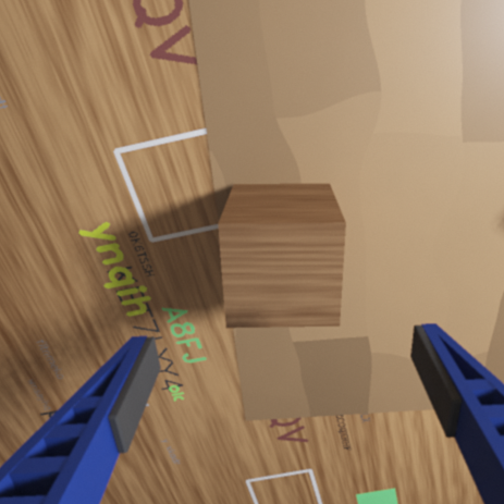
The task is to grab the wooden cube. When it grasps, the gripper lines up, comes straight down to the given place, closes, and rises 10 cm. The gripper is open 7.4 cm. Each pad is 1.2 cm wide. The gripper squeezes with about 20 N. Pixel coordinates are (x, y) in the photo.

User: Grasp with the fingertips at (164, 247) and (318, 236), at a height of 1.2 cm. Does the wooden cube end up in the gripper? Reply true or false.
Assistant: false
